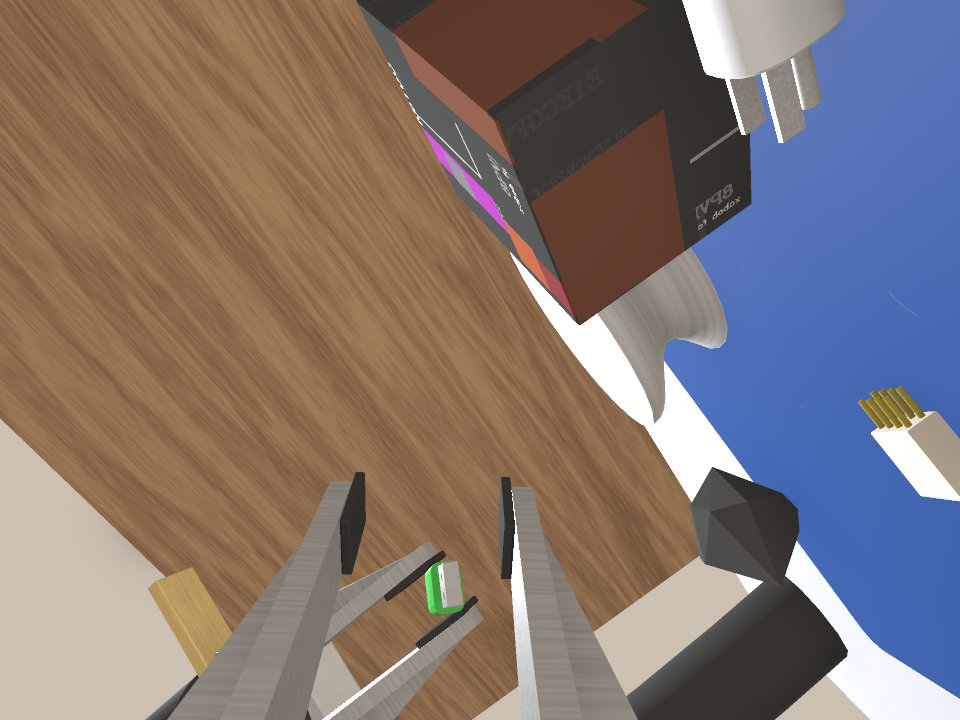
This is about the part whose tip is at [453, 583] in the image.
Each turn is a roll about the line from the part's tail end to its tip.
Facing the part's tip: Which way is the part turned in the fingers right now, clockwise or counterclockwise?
Clockwise
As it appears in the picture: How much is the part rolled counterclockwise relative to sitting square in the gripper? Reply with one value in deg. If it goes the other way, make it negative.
-28.8
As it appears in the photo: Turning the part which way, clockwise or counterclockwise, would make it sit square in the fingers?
Counterclockwise
